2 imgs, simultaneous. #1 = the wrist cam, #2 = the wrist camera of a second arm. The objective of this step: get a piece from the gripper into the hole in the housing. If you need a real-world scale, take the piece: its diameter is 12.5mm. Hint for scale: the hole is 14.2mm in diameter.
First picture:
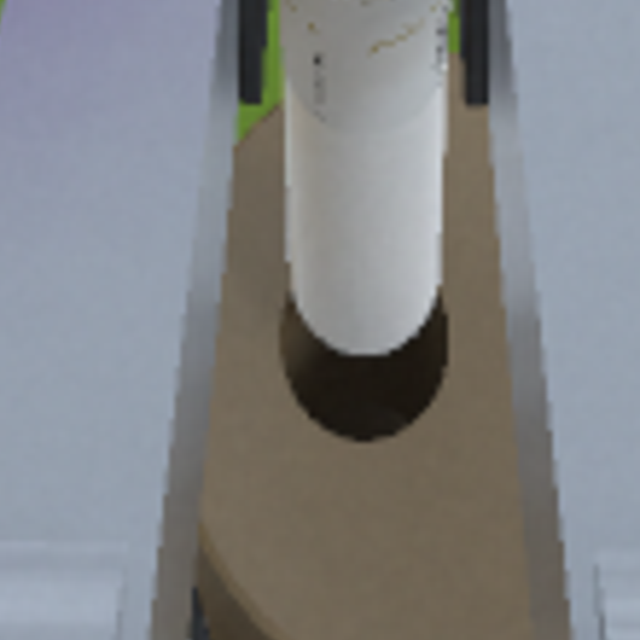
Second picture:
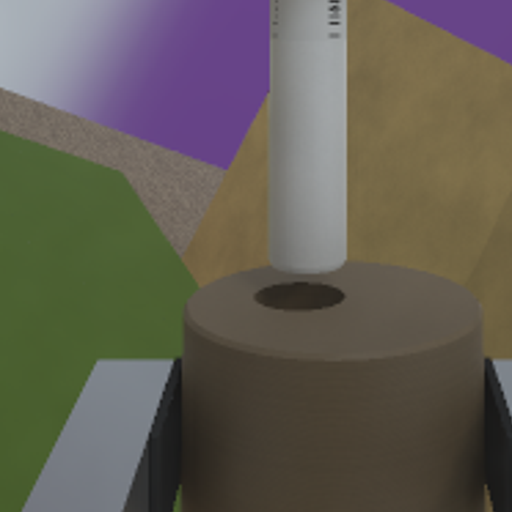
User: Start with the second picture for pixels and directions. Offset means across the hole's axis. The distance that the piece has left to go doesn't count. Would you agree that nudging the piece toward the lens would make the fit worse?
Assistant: No
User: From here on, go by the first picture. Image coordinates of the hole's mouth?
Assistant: (364, 336)
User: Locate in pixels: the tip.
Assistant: (364, 271)
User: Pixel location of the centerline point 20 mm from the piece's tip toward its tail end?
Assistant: (364, 148)
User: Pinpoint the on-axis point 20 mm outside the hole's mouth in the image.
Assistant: (365, 219)
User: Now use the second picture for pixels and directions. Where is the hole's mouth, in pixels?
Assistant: (299, 296)
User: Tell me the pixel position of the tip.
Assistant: (307, 263)
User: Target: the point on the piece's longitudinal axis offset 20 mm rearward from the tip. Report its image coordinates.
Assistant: (307, 136)
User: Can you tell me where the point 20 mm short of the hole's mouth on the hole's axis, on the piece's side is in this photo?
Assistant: (299, 165)
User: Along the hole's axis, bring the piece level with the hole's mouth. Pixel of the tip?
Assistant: (307, 290)
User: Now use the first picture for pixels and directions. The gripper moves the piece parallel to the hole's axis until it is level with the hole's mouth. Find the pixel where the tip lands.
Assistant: (364, 294)
